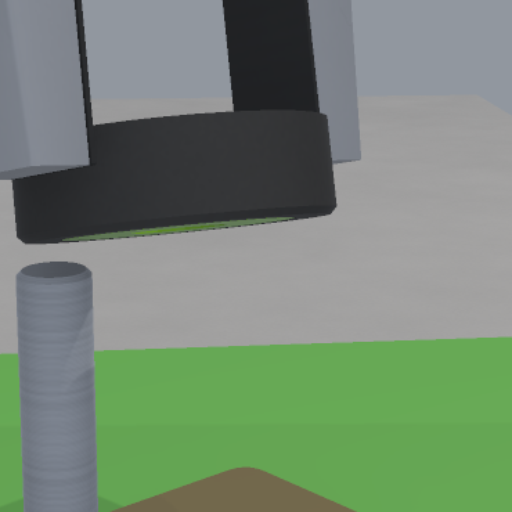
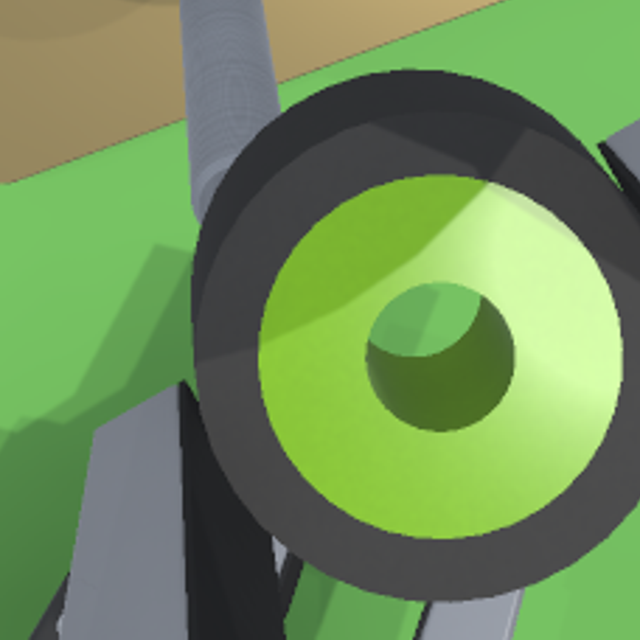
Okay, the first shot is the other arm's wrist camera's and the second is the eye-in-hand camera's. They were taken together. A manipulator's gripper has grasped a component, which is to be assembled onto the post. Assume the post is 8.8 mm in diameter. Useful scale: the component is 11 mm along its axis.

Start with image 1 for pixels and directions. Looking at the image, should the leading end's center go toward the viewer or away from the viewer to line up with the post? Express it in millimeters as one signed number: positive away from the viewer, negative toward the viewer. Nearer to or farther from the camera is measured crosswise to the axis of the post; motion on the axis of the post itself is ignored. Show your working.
Image 1: leading end at (178, 229), post at (53, 269)
Image 2: leading end at (413, 289), post at (243, 203)
Let g be the gap along the axis, d the offset away from image 1's camera, and s the offset to the right in image 1
s ≈ 14.3 mm
In image 1 it looks 4.0 mm out along the axis: 0.97 g + 0.25 d - 0.01 s = 4.0
In image 2 it looks 7.8 mm out along the axis: 0.6 g - 0.75 d + 0.27 s = 7.8
Solving: g = 4.7 mm, d = -1.5 mm
Answer: +1.5
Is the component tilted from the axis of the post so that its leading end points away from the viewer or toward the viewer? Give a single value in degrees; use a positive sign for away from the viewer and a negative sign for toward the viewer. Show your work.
If it were straight, the component would be seen about 77° from end-on
It's seen about 92° from end-on
Its tail end leans 92 - 77 = 15° away from the viewer, so its leading end points toward the viewer
Answer: -15
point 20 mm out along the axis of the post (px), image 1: (48, 96)
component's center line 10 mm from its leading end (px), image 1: (169, 142)
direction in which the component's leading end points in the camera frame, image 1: [0.10, 0.99, -0.09]
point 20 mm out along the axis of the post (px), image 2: (264, 387)
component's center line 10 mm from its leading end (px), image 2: (437, 350)
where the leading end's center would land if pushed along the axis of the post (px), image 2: (403, 250)
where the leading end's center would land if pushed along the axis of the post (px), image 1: (178, 269)
